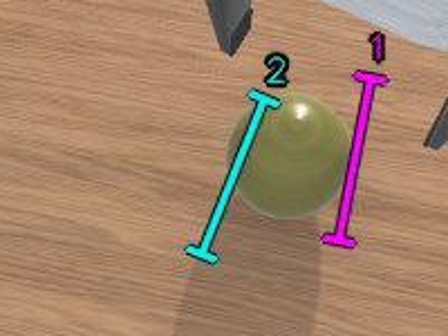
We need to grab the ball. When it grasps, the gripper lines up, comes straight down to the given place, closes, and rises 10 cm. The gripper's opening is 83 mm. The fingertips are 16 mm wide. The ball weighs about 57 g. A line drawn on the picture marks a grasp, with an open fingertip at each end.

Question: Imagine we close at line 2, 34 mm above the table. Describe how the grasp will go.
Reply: A finger hits the ball on the way in.
